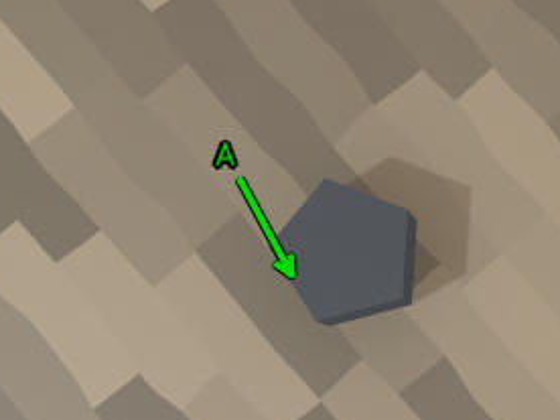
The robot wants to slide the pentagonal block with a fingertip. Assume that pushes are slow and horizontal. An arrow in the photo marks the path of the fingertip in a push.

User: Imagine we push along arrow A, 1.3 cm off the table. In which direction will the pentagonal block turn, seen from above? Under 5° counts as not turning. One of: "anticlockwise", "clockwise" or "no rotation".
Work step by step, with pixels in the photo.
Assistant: The push goes from (240, 180) to (291, 274).
In the photo, it goes mostly down.
The center of mass is at (350, 254).
The push's line passes left of the center of mass.
Pushing down, left of the center of mass, turns it counterclockwise.
Answer: anticlockwise
